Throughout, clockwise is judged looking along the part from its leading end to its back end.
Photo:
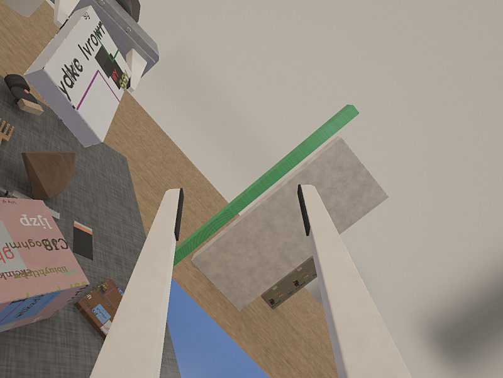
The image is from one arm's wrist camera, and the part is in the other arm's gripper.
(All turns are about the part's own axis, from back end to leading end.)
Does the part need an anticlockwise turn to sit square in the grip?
Yes
